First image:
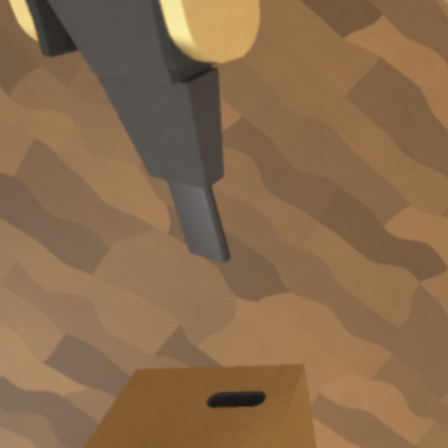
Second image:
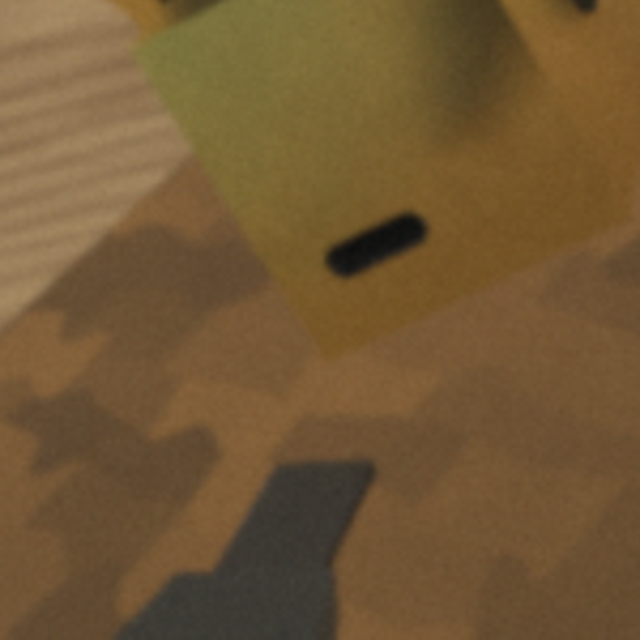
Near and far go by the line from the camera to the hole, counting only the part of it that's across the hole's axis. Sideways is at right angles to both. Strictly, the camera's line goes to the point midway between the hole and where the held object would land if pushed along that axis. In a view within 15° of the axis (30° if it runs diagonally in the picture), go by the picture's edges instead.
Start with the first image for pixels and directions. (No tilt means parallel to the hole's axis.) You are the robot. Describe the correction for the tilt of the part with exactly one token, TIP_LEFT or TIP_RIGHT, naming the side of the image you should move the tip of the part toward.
TIP_LEFT

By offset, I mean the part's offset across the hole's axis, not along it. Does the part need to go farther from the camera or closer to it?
Closer to the camera, by 2.6 mm.

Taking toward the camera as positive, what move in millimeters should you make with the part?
2.6 mm

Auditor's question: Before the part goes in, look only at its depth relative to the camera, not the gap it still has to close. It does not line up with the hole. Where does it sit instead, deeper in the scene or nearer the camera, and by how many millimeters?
Deeper in the scene, 2.6 mm

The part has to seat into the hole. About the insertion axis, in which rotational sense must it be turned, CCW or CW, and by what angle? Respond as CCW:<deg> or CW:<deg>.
CCW:23

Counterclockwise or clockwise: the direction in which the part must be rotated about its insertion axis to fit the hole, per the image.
counterclockwise

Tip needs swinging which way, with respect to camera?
Toward the camera.

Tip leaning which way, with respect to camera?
Away from the camera.
